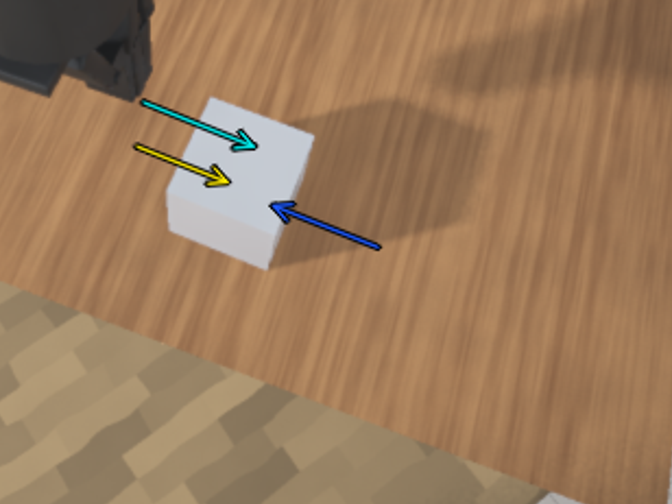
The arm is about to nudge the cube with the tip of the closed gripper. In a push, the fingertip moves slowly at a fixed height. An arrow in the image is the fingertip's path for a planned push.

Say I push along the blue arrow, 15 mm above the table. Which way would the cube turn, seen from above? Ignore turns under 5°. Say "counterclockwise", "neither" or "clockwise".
neither

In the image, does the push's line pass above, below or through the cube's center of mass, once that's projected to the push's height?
Through it

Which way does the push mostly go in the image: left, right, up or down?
left

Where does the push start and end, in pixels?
From (378, 247) to (273, 205)
